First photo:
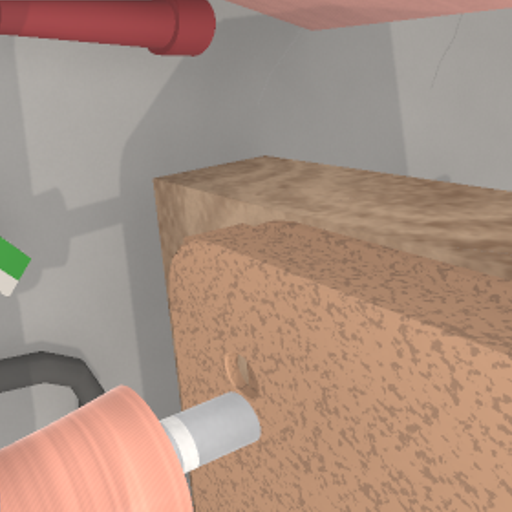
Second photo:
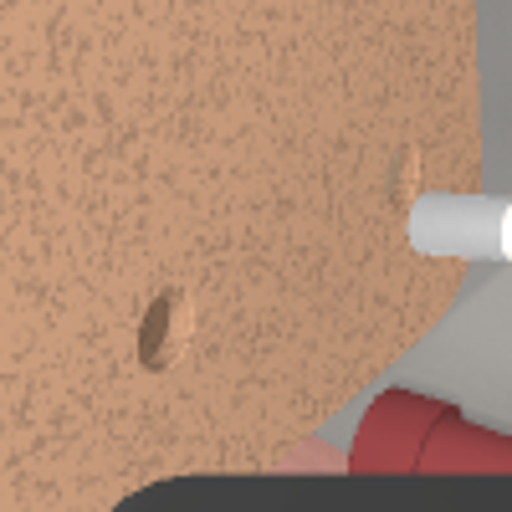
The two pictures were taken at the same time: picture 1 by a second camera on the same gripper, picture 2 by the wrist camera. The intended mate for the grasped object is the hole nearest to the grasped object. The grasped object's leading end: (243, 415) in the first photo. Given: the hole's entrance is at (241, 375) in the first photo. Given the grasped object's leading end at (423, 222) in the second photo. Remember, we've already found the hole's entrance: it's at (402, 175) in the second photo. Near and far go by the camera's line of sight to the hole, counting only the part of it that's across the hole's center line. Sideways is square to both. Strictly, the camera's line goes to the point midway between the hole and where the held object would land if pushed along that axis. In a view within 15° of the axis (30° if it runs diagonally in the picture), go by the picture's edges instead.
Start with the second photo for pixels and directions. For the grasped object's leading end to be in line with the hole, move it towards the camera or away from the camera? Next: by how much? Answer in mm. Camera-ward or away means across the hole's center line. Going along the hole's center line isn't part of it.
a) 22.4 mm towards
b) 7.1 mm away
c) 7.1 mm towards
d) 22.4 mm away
b
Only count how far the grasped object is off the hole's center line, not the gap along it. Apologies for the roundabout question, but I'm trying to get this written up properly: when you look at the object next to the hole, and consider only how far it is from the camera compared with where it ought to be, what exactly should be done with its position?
Move it farther from the camera
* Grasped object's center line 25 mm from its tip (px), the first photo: (75, 487)
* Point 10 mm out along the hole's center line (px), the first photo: (185, 394)
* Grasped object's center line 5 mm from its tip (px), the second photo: (471, 226)
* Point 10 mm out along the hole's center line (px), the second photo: (493, 186)
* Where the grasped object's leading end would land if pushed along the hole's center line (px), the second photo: (356, 214)
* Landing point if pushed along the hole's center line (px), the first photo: (286, 399)
